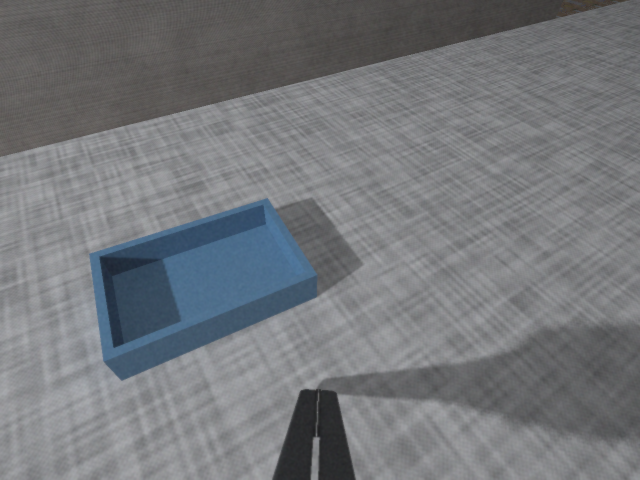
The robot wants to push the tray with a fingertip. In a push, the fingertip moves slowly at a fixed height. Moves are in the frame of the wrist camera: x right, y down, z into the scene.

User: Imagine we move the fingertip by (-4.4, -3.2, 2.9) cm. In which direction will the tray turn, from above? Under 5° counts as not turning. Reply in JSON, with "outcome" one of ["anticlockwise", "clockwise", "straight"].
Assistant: {"outcome": "straight"}

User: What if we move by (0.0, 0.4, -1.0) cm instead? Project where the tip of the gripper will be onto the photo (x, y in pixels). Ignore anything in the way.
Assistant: (318, 415)

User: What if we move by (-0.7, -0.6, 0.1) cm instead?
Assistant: (301, 378)

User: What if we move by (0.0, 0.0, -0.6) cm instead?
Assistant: (318, 400)

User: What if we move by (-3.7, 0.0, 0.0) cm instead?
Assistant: (223, 393)

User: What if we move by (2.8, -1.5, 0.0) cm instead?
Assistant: (390, 356)
